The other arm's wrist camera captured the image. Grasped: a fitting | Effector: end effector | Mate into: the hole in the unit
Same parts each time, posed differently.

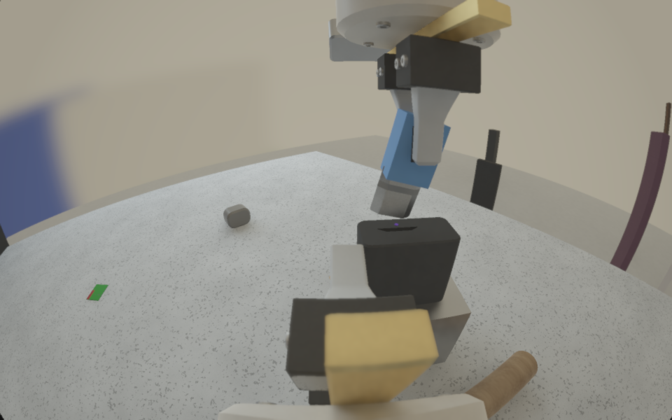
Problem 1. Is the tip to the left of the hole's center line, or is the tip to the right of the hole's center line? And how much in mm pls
Left, 4.9 mm
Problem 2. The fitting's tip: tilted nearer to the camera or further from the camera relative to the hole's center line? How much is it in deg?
Further, 0.3 deg
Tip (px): [390, 214]
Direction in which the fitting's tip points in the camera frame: [-0.22, 0.85, 0.48]
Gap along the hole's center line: 8.2 mm

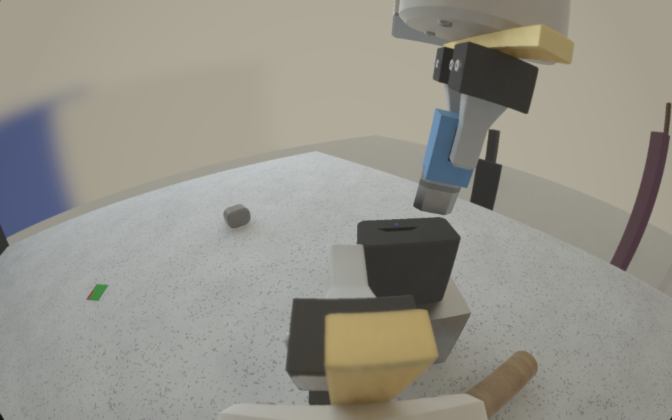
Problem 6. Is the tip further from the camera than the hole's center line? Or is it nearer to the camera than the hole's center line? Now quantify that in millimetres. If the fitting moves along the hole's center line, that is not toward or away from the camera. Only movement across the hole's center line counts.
Further, 6.1 mm
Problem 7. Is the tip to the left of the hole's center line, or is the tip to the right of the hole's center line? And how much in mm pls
Right, 16.2 mm
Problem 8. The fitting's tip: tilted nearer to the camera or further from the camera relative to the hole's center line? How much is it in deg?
Further, 7.6 deg
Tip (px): [432, 211]
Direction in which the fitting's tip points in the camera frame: [-0.07, 0.81, 0.58]
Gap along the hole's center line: 9.5 mm

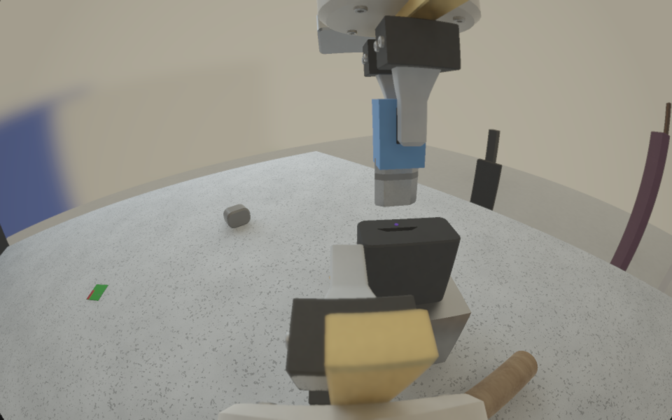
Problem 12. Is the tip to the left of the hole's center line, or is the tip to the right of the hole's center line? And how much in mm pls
Left, 2.2 mm
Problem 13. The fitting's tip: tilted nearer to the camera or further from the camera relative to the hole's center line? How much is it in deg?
Further, 0.7 deg
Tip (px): [396, 204]
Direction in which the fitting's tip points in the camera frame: [0.06, 0.90, 0.43]
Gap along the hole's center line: 13.8 mm

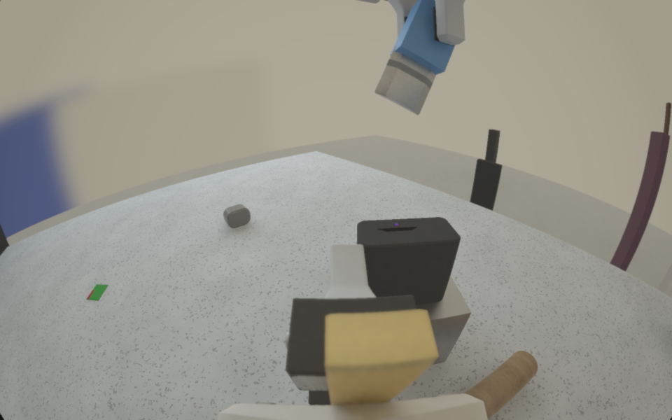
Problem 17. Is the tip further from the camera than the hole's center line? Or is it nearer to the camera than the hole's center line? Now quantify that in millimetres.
Nearer, 7.2 mm
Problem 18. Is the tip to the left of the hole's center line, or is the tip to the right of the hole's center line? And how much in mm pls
Left, 3.6 mm
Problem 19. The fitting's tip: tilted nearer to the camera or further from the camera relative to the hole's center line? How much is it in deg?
Nearer, 14.9 deg
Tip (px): [398, 103]
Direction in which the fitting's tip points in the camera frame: [-0.39, 0.88, 0.27]
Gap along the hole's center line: 61.4 mm

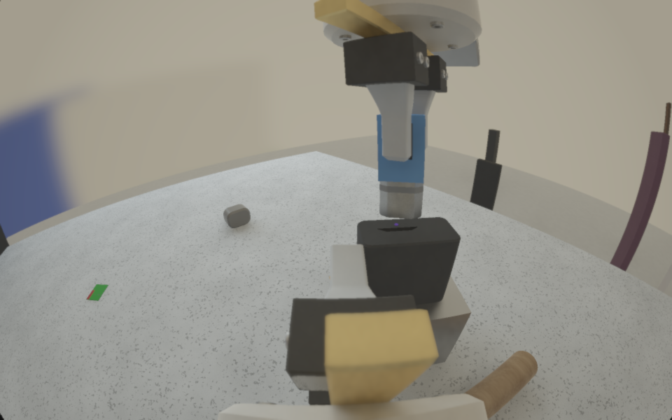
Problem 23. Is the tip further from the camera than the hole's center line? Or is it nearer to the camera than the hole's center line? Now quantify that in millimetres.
Further, 0.1 mm
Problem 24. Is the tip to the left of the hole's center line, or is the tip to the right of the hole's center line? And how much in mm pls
Right, 0.2 mm
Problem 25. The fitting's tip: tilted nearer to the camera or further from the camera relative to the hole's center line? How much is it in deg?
Nearer, 1.9 deg
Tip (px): [400, 217]
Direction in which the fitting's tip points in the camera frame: [0.06, 0.92, 0.39]
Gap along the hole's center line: 7.0 mm
